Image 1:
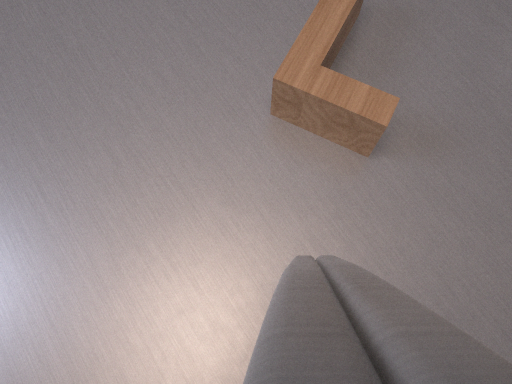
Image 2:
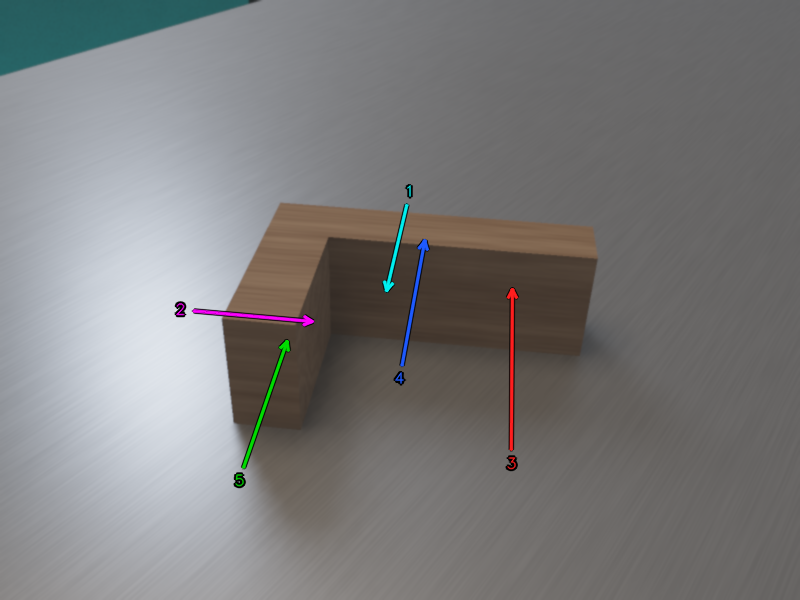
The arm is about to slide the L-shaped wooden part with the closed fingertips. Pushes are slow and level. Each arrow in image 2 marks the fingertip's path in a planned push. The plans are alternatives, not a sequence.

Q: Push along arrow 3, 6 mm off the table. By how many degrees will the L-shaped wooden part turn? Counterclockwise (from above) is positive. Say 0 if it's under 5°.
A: 27

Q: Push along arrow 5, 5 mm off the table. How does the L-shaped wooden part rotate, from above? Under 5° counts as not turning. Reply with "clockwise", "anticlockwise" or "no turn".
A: clockwise
